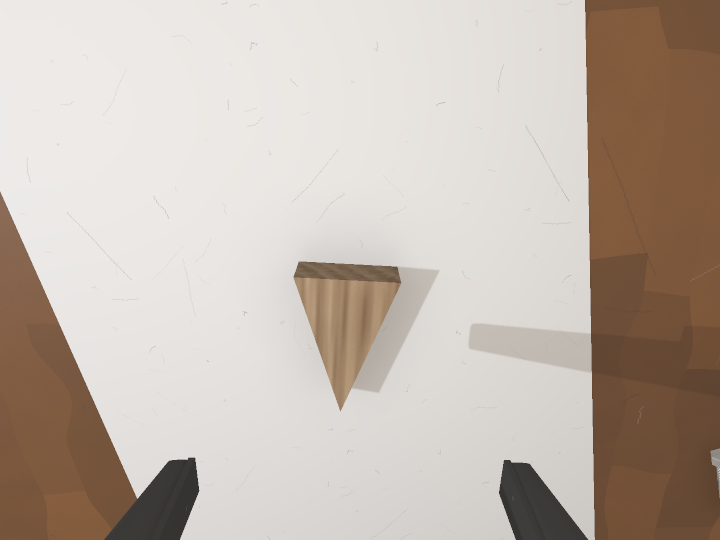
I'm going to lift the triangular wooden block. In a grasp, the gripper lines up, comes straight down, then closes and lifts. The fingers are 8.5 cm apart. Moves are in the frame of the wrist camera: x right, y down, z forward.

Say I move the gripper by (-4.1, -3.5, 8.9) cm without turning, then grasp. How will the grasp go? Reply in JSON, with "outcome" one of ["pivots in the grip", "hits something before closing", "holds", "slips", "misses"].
{"outcome": "hits something before closing"}

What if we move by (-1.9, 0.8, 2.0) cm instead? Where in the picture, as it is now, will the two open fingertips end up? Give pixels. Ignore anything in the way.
(160, 470) and (423, 472)

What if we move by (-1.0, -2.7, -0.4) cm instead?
(156, 382) and (470, 385)

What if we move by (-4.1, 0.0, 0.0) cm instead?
(50, 473) and (354, 475)

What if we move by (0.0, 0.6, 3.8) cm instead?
(233, 446) and (469, 448)

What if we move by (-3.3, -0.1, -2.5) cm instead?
(16, 518) and (390, 520)

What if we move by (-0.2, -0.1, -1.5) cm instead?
(168, 494) and (510, 496)

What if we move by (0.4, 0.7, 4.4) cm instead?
(249, 440) and (477, 442)
